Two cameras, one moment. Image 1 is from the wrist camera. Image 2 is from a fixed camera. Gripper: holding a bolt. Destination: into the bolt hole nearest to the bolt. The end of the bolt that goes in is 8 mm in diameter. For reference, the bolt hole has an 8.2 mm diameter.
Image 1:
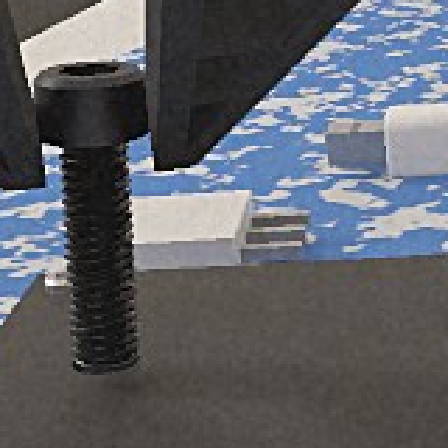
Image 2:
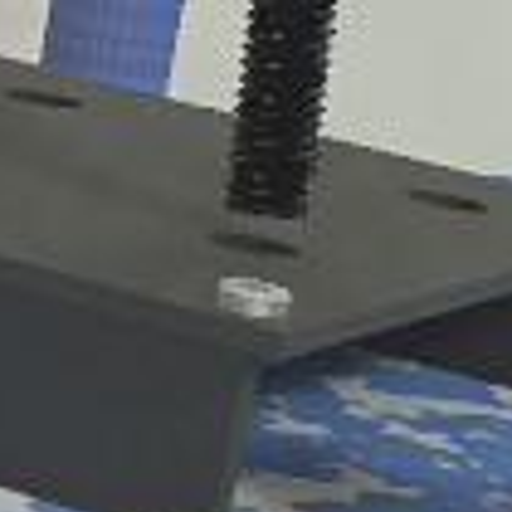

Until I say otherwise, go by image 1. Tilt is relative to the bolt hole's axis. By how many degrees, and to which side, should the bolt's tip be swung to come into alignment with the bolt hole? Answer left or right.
4.3 degrees, right

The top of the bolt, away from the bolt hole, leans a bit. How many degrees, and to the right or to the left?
4.3° to the right

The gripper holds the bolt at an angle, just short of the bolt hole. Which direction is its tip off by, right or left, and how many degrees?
Left, 4.3 degrees

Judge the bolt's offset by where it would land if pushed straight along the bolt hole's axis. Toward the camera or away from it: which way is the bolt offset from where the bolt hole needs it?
Toward

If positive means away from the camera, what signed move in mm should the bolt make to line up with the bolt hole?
+4.9 mm
